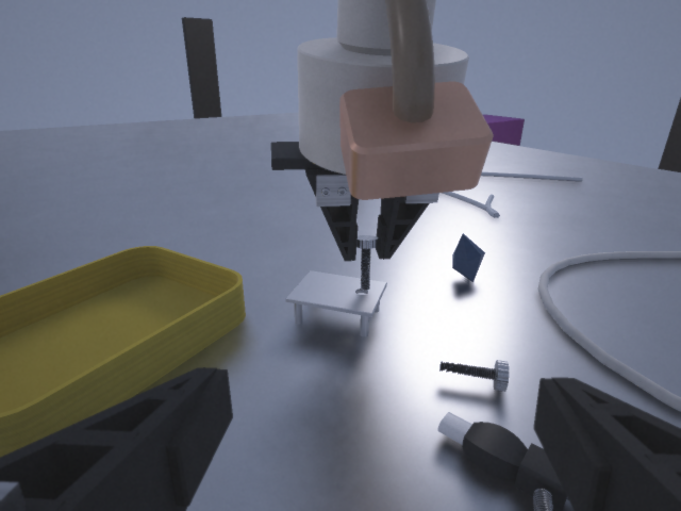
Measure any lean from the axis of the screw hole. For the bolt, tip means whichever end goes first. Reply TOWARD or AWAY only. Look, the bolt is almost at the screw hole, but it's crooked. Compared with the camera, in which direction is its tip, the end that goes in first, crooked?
TOWARD

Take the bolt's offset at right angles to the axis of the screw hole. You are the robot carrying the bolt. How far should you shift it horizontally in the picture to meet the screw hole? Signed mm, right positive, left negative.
-2 mm

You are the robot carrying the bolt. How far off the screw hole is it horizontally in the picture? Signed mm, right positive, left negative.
+2 mm
